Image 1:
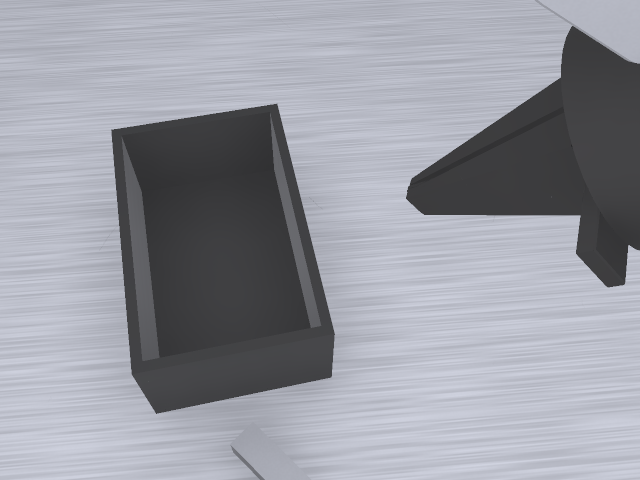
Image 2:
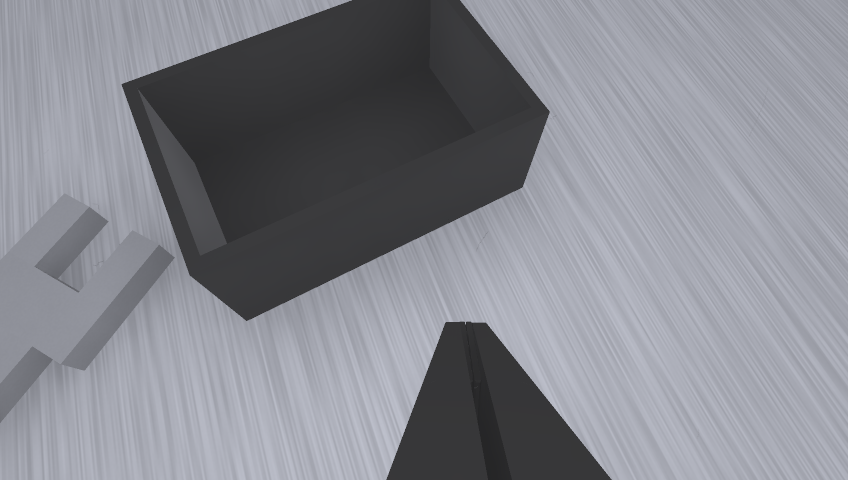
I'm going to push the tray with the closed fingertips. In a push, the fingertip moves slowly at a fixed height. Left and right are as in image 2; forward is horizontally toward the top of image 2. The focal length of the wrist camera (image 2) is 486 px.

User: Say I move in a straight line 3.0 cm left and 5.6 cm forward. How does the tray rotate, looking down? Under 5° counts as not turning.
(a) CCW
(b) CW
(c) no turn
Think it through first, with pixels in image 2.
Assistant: The push goes from (464, 341) to (358, 156).
In image 2, it goes mostly up.
The center of mass is at (345, 149). Projected to the push's height, it's at (335, 110).
The push's line passes through the center of mass.
Pushing up, through the center of mass, slides it with almost no turn.
Answer: c

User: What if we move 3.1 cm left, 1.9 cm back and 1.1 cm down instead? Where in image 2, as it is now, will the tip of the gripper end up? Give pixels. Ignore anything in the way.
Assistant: (342, 423)

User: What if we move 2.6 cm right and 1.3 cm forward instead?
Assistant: (561, 293)

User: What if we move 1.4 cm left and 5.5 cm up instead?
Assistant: (400, 259)

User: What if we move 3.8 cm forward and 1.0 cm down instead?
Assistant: (457, 225)

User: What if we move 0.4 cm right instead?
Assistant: (480, 341)
